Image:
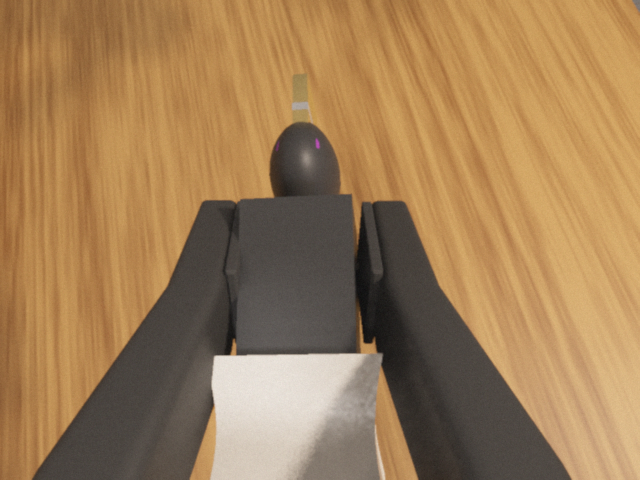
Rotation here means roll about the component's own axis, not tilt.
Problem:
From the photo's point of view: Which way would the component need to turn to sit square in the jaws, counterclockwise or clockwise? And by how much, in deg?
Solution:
Clockwise, 8°

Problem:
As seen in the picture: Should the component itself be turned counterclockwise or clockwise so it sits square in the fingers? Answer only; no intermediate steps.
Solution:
Clockwise

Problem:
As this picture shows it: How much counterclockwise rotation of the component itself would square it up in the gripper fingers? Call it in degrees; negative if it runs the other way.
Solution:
-8

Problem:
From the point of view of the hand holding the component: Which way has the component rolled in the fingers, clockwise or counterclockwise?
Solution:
Counterclockwise
